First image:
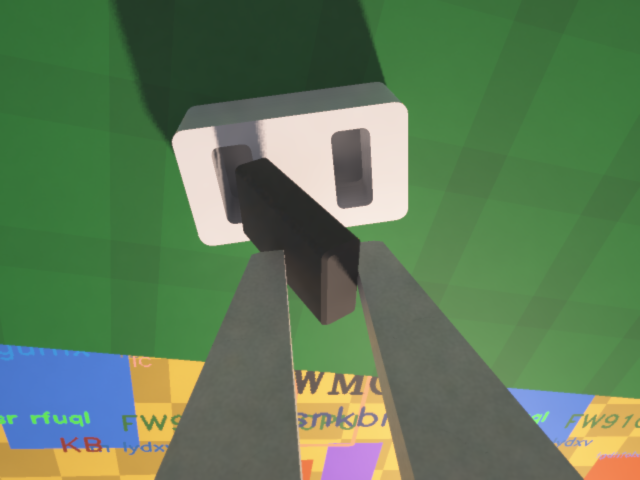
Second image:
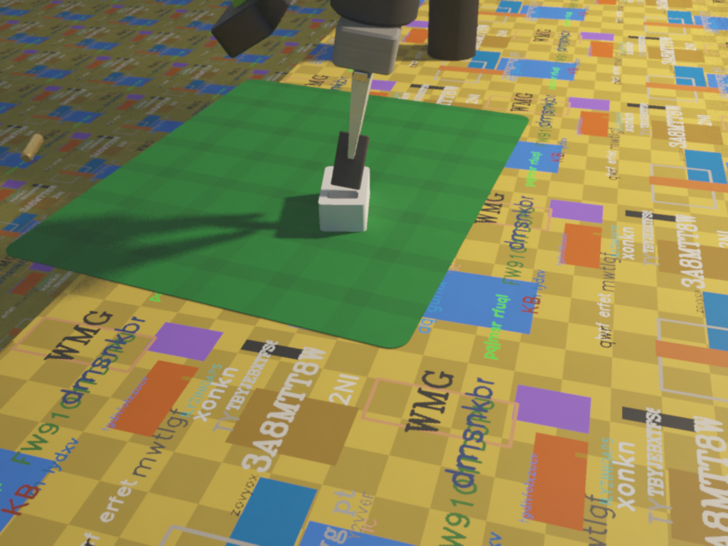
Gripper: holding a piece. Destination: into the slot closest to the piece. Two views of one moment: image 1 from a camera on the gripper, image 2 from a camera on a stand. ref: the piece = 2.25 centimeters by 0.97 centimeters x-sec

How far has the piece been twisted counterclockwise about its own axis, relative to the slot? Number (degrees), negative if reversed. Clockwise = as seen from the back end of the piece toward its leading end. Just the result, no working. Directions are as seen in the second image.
-3
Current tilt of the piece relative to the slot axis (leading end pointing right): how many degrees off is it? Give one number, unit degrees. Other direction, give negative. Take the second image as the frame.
-12
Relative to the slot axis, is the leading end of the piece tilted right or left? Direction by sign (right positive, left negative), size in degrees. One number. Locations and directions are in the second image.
-12
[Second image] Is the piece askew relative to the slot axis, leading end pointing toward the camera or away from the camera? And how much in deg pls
toward, 27°
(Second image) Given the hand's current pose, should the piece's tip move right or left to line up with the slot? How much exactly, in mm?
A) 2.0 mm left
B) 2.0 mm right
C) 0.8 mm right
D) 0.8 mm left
A
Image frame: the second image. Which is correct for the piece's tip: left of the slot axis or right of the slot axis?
right
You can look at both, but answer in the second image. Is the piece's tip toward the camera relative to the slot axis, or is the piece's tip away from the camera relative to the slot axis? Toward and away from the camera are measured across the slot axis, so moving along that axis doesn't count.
away
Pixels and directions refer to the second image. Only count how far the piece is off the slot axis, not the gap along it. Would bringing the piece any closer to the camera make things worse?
No
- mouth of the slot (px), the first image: (238, 186)
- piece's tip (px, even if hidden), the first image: (254, 196)
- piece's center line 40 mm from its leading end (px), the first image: (340, 284)
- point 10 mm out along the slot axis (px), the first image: (236, 202)
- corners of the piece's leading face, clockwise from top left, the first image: (236, 167), (264, 158), (269, 221), (245, 230)
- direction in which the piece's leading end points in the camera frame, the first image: [-0.56, -0.54, 0.64]
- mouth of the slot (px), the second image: (342, 195)
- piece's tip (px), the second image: (345, 187)
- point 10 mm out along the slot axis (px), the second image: (342, 183)
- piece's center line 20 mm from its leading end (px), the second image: (349, 161)
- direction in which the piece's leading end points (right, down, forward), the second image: [-0.18, 0.98, 0.13]
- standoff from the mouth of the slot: 4.3 mm
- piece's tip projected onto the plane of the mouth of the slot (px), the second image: (345, 192)
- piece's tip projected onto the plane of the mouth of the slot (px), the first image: (254, 189)
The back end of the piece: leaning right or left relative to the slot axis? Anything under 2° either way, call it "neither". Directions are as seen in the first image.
right
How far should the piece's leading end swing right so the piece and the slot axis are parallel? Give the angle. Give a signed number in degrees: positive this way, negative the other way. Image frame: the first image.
29
